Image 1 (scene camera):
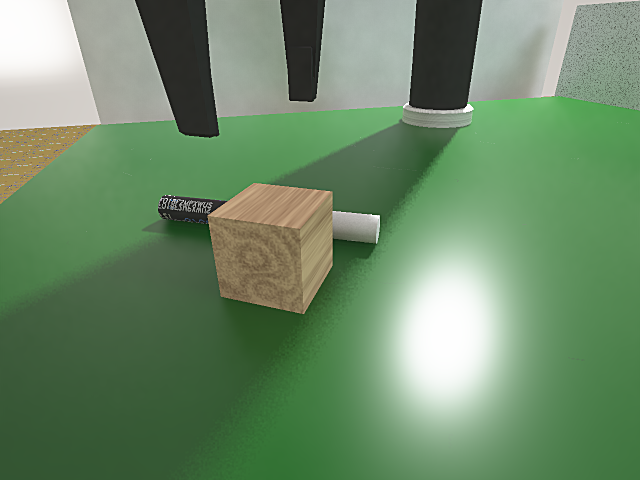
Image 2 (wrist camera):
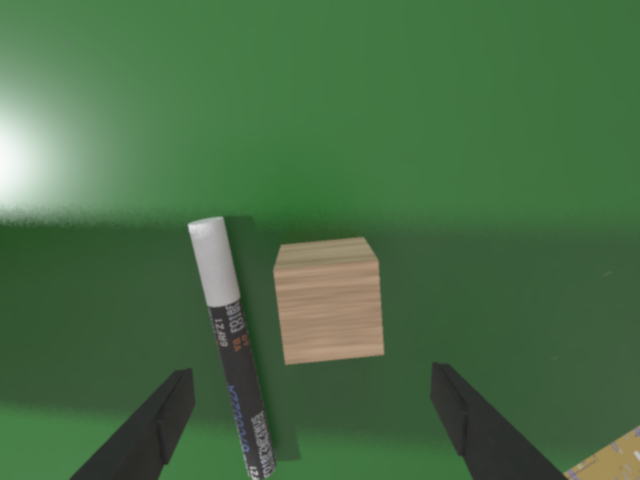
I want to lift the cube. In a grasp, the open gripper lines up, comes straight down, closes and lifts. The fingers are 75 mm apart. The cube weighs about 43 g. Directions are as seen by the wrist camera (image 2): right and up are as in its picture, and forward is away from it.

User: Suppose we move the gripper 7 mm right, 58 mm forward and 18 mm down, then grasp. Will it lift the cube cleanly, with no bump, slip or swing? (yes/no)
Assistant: no
